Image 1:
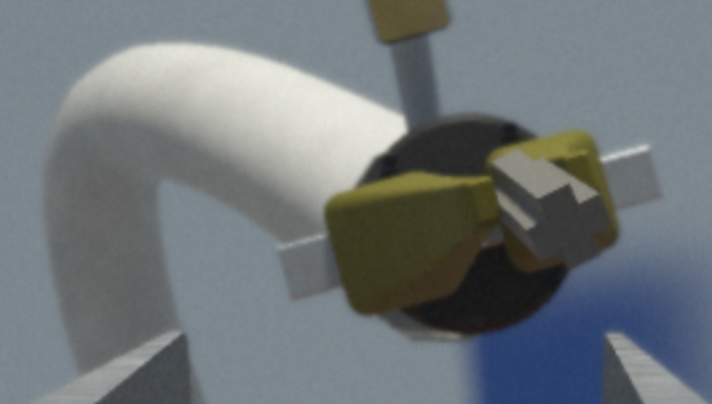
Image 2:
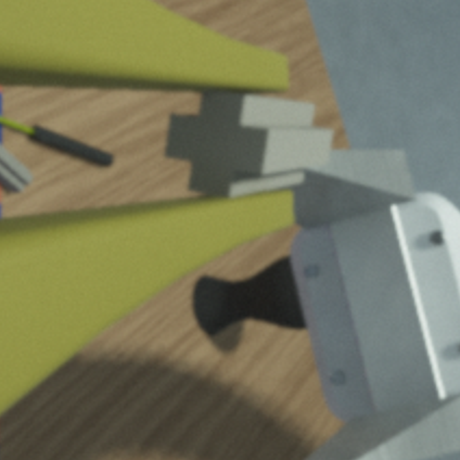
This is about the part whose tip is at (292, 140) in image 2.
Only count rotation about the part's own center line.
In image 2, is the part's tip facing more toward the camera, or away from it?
away
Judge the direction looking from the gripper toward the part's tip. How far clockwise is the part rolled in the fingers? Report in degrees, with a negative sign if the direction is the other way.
+11
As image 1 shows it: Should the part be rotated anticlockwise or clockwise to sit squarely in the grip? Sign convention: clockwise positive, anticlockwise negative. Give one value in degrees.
+11
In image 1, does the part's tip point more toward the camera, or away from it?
toward
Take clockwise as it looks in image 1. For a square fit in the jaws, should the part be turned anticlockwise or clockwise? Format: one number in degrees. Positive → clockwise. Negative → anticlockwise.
+11
